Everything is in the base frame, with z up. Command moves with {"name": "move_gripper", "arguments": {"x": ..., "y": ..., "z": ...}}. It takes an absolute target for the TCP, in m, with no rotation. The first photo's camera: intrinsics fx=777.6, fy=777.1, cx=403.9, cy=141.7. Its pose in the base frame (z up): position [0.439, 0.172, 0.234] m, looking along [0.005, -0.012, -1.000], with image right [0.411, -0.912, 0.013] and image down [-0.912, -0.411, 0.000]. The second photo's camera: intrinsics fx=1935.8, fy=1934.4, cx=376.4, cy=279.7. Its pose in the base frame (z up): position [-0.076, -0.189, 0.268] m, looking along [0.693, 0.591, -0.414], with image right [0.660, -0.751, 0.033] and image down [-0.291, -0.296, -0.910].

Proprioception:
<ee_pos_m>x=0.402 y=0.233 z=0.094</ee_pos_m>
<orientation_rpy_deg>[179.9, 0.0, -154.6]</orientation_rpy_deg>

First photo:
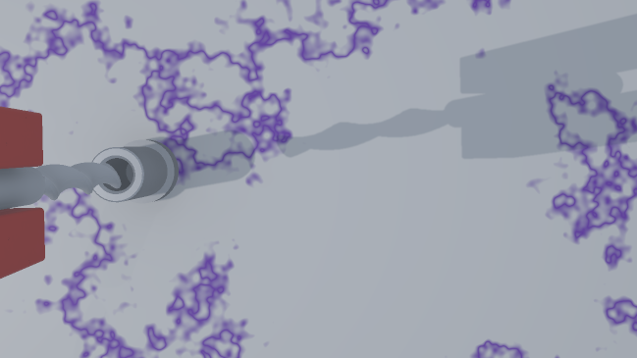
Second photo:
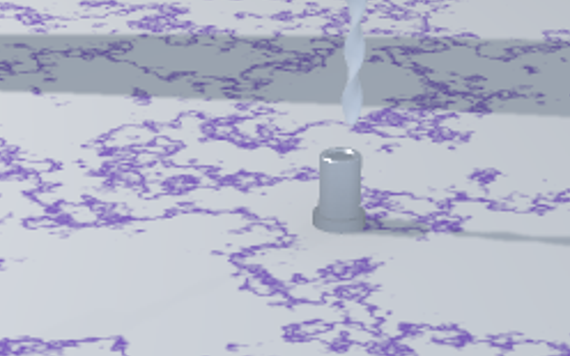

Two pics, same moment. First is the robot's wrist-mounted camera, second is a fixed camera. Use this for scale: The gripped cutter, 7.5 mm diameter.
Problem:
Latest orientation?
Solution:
[179.9, 0.0, -154.6]
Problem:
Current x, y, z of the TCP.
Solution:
x=0.402 y=0.233 z=0.094
